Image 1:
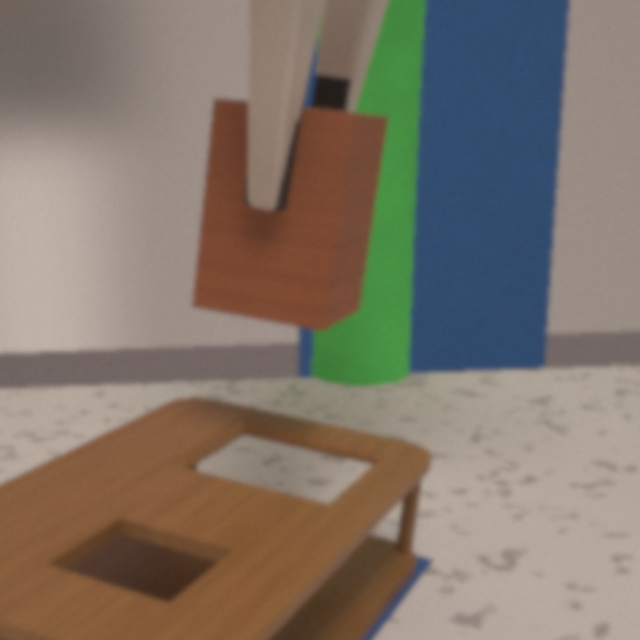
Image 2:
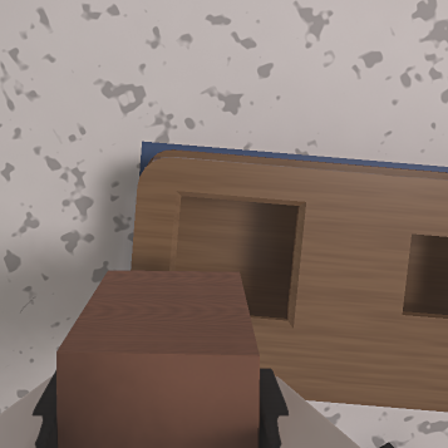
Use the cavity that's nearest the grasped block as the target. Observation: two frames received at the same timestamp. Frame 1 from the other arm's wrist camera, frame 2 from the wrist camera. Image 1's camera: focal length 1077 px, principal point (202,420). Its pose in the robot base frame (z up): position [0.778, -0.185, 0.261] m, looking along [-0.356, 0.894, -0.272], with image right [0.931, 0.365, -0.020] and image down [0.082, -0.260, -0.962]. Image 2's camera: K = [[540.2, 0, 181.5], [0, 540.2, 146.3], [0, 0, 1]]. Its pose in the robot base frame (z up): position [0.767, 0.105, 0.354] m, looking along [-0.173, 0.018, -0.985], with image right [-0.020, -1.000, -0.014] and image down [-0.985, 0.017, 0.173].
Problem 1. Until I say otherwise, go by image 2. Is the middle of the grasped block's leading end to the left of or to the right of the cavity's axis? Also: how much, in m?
left, 0.0227 m
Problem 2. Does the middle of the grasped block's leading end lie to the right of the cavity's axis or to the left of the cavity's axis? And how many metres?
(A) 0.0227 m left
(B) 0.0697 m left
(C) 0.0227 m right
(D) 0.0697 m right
A
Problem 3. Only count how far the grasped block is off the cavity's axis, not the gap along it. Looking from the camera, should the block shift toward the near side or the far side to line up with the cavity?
Near side
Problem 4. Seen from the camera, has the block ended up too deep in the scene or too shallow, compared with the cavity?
Too deep
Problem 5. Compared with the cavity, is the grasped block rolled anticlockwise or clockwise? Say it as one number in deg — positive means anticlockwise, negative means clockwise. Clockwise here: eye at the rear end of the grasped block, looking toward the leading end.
5
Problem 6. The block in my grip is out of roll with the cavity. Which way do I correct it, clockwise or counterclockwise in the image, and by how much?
Clockwise, by 5°.
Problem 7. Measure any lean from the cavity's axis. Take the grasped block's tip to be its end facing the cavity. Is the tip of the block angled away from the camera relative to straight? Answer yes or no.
yes
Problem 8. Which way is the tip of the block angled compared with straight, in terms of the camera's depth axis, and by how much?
Away from the camera, 2°
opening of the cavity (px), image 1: (282,458)
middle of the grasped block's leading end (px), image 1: (278,309)
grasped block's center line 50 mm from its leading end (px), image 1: (301,131)
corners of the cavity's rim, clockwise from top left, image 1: (178,463), (245,423), (379,453), (326,500)
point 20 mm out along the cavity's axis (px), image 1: (288,389)
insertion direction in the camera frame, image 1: [-0.07, 0.95, 0.32]
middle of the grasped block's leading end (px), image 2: (173,335)
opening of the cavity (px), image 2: (235,260)
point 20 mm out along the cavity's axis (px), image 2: (240,277)
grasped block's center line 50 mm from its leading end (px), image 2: (160,433)
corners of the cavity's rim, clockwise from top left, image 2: (181,196), (300,206), (288,322), (171,313)
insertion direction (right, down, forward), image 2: [0.01, -0.07, 1.00]
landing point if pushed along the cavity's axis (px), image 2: (175,292)
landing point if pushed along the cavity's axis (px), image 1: (267,429)
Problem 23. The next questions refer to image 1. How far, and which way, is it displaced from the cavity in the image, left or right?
5.0 mm left
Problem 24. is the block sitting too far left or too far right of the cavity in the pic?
too far left
